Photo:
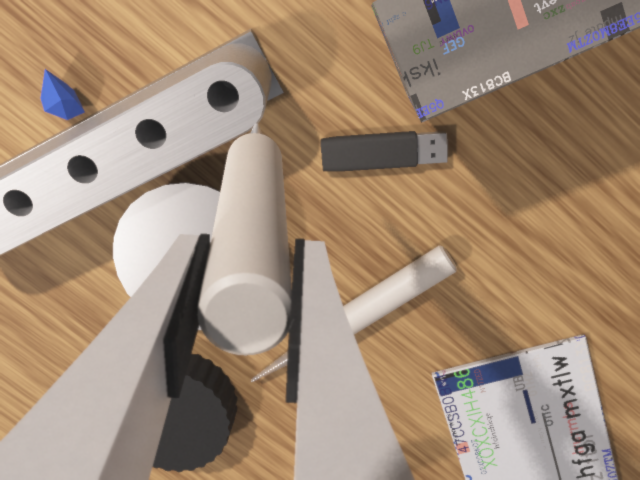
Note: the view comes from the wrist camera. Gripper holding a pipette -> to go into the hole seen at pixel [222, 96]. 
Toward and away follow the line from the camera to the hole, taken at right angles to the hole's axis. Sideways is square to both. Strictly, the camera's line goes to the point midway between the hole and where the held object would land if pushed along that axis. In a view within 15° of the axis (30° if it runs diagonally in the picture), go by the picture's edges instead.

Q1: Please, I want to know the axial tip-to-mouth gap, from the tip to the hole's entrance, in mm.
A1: 43.0 mm

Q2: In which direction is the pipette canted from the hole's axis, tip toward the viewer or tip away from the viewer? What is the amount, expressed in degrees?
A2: Away, 4.7 degrees

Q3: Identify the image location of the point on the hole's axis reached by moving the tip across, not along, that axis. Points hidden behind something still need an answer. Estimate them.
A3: [203, 135]

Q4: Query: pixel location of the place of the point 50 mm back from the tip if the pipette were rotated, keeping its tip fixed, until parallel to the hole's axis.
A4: [237, 194]

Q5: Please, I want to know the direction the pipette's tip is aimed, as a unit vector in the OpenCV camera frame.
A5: [-0.07, -0.42, 0.90]

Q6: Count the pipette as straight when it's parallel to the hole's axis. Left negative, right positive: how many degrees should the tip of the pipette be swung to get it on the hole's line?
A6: 2.5°

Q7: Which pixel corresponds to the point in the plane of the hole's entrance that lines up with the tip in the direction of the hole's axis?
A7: [267, 88]

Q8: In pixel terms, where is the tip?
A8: [256, 125]

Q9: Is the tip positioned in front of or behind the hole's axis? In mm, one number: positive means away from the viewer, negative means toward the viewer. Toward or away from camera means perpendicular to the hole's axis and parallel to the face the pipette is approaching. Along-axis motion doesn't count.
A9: -9.0

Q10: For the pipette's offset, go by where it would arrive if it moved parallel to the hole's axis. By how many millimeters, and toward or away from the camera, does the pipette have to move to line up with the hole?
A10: 9.0 mm away from the camera.

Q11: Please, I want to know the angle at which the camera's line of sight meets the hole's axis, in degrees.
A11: 16.9 degrees

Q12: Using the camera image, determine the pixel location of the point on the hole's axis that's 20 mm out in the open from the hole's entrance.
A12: [214, 112]
